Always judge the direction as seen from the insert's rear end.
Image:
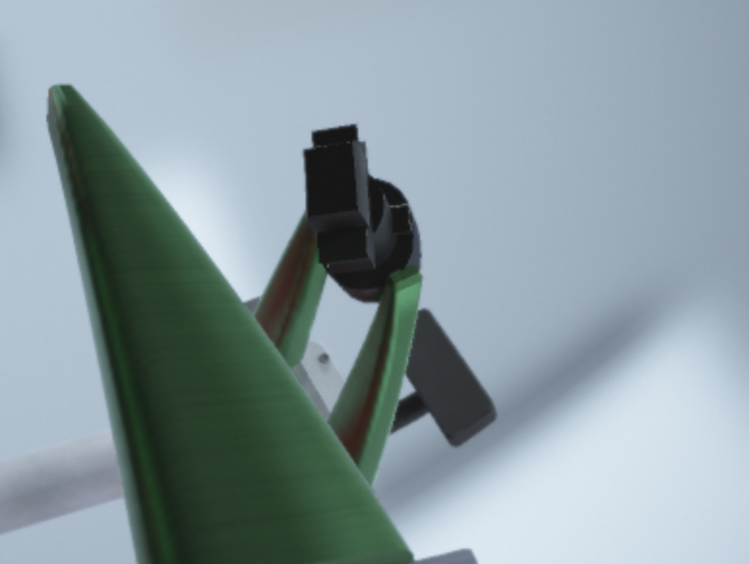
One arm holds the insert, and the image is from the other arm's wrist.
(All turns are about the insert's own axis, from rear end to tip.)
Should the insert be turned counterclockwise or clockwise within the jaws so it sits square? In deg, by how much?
clockwise, 31°
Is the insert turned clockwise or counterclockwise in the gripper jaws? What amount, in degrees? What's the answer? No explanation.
counterclockwise, 31°
